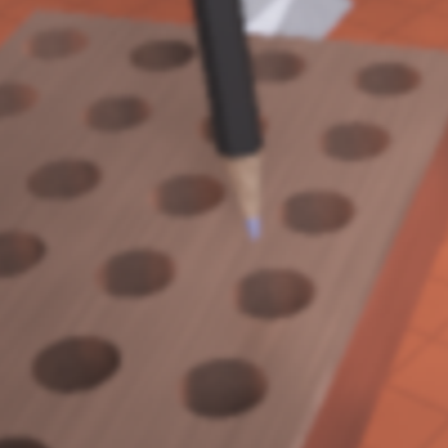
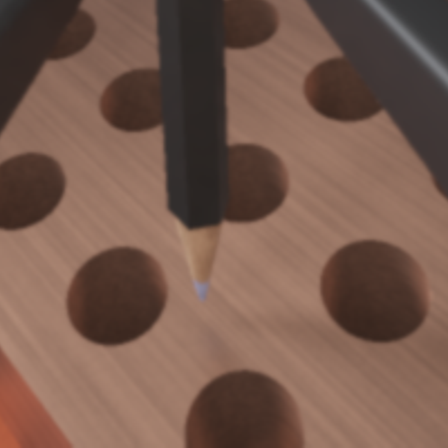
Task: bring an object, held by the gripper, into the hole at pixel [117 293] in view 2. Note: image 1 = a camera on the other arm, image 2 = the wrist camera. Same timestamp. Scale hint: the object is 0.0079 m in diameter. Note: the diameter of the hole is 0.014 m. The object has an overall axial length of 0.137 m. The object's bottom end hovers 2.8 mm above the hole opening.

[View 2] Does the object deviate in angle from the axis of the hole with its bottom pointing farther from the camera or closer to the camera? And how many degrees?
farther, 2°
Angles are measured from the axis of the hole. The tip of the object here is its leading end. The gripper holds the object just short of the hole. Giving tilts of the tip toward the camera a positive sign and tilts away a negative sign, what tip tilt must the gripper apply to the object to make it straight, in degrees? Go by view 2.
+2°
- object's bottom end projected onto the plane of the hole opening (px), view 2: (205, 313)
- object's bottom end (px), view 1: (254, 237)
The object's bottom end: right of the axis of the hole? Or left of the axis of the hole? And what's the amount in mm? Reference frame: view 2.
right, 10.9 mm
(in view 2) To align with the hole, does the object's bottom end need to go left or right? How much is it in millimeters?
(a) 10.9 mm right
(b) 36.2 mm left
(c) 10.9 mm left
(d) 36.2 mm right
c
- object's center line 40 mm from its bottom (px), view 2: (191, 50)
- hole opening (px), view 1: (273, 293)
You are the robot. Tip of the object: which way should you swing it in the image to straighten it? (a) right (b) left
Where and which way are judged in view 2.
a
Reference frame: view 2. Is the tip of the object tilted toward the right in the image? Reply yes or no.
no
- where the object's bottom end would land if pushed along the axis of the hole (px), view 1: (256, 250)
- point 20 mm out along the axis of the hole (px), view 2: (90, 182)
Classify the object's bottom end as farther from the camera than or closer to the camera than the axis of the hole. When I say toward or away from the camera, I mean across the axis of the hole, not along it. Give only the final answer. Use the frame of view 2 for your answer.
closer
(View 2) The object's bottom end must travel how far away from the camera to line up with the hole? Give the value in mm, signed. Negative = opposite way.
6.2
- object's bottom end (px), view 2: (202, 297)
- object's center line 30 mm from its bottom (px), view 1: (227, 69)
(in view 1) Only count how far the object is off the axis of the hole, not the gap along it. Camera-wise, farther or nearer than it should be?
Farther
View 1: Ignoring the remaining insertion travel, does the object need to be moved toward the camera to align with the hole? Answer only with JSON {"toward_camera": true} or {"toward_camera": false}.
{"toward_camera": true}
